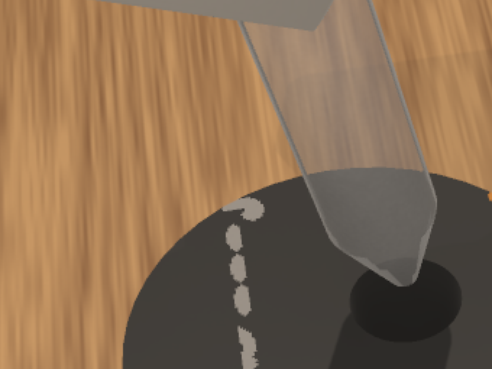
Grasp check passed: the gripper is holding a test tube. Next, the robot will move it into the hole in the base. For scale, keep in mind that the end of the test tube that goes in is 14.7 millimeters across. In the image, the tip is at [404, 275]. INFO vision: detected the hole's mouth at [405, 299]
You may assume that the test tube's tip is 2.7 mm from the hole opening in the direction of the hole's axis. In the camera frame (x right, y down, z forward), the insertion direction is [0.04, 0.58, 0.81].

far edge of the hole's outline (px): [401, 258]
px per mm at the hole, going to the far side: 5.6
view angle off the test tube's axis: 40 degrees
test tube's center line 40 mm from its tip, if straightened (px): [382, 36]
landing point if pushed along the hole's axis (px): [405, 289]
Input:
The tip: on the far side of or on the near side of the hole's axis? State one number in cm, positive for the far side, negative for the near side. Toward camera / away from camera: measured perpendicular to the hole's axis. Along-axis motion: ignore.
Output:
0.18
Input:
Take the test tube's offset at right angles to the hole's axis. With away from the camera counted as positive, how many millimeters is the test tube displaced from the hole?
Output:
1.8 mm
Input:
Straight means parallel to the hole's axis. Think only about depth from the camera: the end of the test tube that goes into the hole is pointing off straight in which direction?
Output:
Away from the camera
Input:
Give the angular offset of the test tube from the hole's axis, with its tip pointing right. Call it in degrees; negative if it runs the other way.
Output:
10
